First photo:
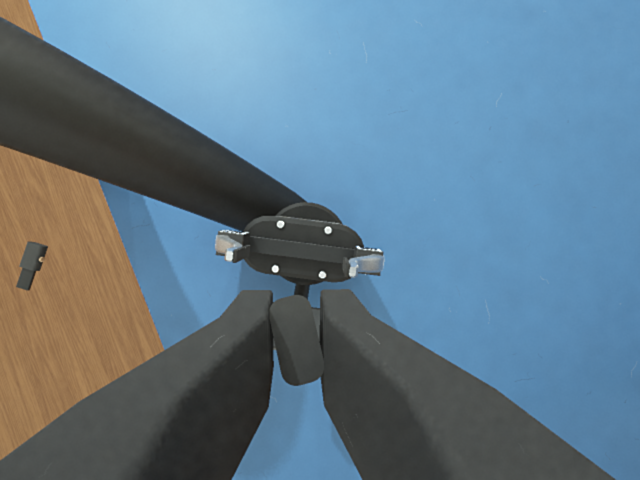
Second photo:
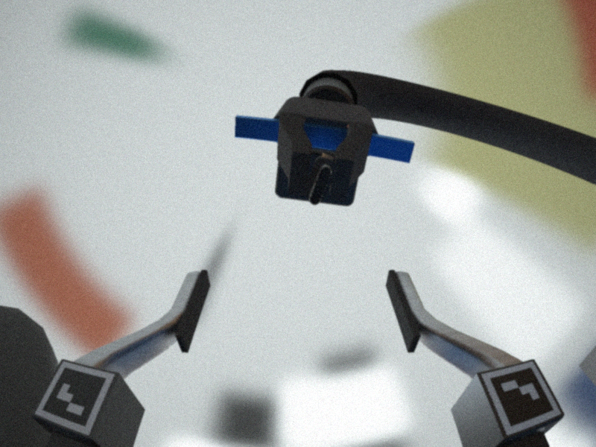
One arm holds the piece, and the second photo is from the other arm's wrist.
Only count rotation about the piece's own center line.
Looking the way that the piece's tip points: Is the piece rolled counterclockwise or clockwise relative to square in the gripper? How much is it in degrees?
13° counterclockwise
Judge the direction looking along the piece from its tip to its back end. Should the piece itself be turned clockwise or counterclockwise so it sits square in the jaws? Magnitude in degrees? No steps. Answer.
13° counterclockwise
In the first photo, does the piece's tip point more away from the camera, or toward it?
away
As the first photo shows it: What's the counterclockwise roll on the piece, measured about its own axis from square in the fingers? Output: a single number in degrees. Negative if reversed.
13
